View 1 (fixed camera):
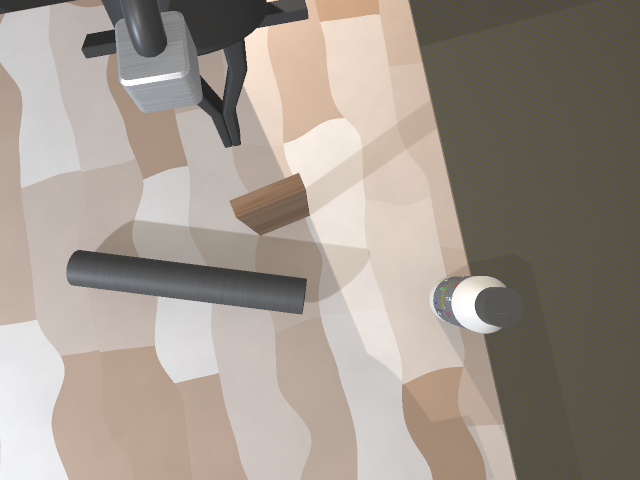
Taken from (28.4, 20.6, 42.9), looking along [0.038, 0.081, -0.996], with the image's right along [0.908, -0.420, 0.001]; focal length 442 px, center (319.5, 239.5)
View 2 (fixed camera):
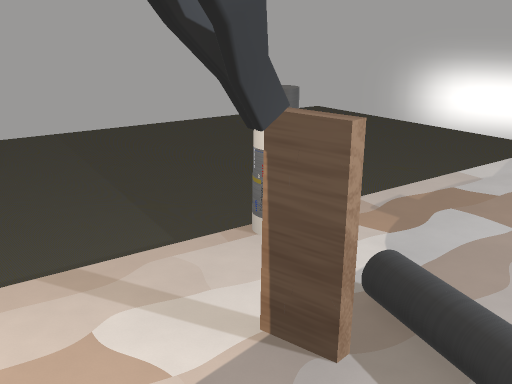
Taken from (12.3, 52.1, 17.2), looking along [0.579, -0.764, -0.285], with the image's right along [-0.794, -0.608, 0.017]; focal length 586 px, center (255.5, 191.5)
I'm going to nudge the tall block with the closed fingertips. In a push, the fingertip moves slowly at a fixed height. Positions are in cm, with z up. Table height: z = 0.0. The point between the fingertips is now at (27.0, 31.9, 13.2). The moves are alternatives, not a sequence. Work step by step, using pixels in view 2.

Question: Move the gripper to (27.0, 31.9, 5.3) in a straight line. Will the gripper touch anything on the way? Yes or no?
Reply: Path of the gripper's tip: (268, 116) to (264, 284)
Height above the table: 13.2 cm to 5.3 cm
Nothing is in the way.
Answer: No

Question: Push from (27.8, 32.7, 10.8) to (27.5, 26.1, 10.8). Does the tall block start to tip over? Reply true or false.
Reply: Center of mass: (308, 233)
Path: (243, 169) to (326, 146)
The push is 10.8 cm up, and the edge of the base is 0.6 cm past the center of mass.
Tipping takes table friction over about 0.1, and most tables have more.
Answer: true
